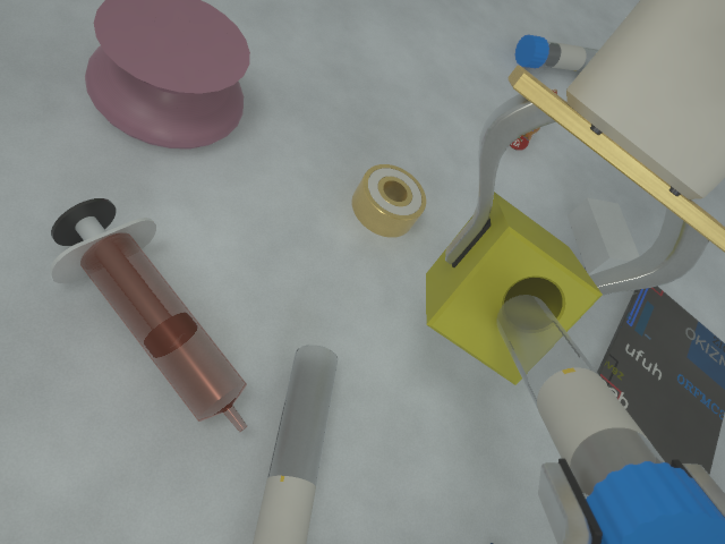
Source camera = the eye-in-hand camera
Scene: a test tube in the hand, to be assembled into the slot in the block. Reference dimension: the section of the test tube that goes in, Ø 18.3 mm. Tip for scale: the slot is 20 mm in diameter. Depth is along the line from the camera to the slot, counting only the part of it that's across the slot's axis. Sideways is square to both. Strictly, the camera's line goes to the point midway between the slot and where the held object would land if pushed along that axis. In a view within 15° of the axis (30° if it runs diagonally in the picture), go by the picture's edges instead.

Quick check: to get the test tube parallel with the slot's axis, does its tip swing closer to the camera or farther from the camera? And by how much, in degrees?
Closer, 0.7°
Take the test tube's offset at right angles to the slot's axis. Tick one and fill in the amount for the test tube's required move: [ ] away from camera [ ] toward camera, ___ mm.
Toward camera, 2.4 mm
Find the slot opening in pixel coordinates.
(533, 305)
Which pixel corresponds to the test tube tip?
(522, 318)
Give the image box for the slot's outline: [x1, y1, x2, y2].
[504, 278, 563, 331]
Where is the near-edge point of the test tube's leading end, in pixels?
(514, 298)
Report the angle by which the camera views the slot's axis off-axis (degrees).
26.0°
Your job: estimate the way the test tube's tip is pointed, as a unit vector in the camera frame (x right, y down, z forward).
[0.00, -0.32, 0.95]
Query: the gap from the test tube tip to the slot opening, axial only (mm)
2.1 mm
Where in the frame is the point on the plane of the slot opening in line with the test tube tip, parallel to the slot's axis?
(521, 316)
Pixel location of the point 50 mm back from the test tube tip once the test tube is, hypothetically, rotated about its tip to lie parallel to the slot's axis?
(551, 399)
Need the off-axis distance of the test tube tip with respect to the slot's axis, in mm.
5.6 mm
